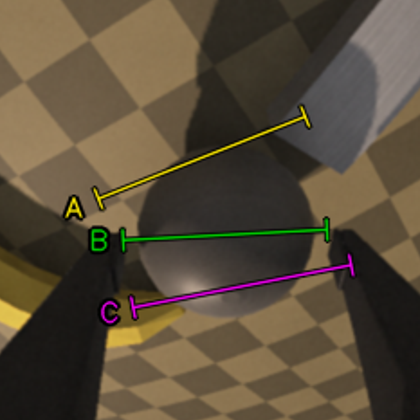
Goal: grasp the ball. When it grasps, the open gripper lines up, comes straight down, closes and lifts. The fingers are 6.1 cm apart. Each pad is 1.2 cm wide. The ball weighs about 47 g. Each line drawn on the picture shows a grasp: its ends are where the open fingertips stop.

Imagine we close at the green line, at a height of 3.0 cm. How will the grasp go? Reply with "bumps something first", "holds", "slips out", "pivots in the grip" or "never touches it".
holds
